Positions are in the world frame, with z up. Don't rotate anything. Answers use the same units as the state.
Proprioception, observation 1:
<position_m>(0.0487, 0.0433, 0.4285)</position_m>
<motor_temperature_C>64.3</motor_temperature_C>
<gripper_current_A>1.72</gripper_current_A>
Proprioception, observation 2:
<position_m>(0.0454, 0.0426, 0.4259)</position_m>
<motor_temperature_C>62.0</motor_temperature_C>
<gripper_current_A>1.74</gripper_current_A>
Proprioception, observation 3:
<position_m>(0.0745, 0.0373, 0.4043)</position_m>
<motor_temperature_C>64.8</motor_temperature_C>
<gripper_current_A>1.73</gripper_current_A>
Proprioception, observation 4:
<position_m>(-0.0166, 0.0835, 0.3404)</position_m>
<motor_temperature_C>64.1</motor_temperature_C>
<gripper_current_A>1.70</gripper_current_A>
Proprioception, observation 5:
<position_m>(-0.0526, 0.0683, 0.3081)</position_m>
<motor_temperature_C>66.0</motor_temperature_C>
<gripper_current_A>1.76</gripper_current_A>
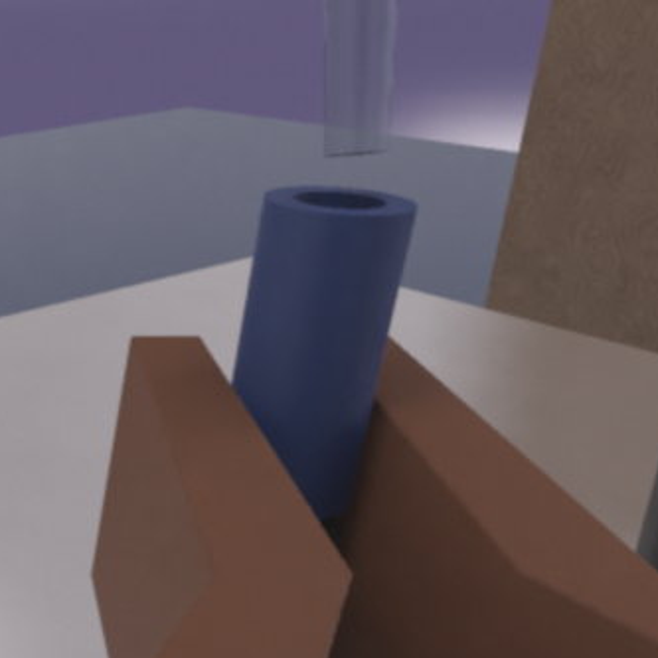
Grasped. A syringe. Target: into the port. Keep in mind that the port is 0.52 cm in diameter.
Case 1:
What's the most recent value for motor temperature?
66.0 C

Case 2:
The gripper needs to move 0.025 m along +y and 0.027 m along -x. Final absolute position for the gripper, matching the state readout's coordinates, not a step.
(-0.0796, 0.0933, 0.3081)
